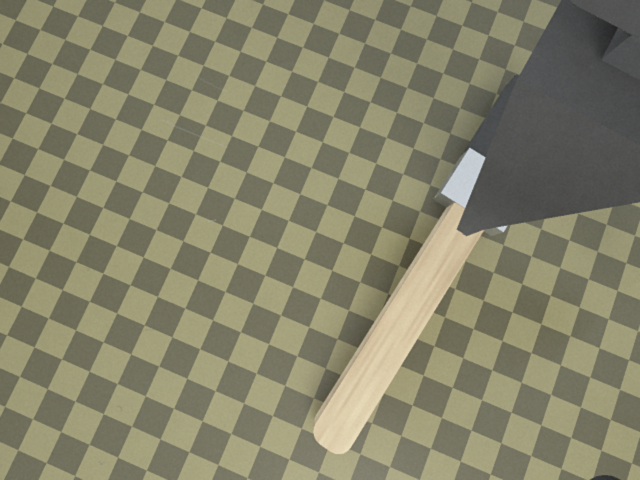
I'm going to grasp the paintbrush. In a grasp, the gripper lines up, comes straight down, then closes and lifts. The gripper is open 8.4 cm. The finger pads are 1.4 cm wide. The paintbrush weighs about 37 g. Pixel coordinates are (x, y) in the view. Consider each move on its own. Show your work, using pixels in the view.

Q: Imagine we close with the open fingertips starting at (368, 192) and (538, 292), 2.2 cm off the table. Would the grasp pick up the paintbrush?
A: Way in: clear.
Between the pads: nothing. They close 1.0 cm short of it.
Answer: No

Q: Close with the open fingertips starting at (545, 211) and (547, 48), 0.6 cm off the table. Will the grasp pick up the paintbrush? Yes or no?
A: Way in: clear.
The fingers overlap it by 0.6 cm from their tips.
They meet a corner or a slope.
That's too steep for friction to hold.
Answer: No

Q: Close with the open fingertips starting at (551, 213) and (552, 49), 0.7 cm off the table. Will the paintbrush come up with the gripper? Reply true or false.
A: Way in: clear.
The fingers overlap it by 0.5 cm from their tips.
They meet a corner or a slope.
That's too steep for friction to hold.
Answer: false

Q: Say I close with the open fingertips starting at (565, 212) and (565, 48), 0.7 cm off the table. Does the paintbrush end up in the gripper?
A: Way in: clear.
The fingers overlap it by 0.5 cm from their tips.
They meet a corner or a slope.
That's too steep for friction to hold.
Answer: No

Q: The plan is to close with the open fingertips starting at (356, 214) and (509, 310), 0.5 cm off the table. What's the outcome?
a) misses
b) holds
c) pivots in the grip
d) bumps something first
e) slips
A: Way in: clear.
The fingers overlap it by 0.7 cm from their tips.
Width at the pads: 1.7 cm
Once gripped, the pads press on it head-on.
Weight: about 37 g
Center of mass: (454, 235), 1.6 cm horizontally from the middle of where it's gripped
The pads can hold that.
Answer: b

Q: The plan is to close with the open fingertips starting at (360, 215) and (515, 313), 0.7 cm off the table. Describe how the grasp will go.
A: Way in: clear.
The fingers overlap it by 0.5 cm from their tips.
Width at the pads: 1.7 cm
Once gripped, the pads press on it head-on.
Weight: about 37 g
Center of mass: (454, 235), 1.6 cm horizontally from the middle of where it's gripped
The pads can hold that.
Answer: It's held firmly, and lifts cleanly.
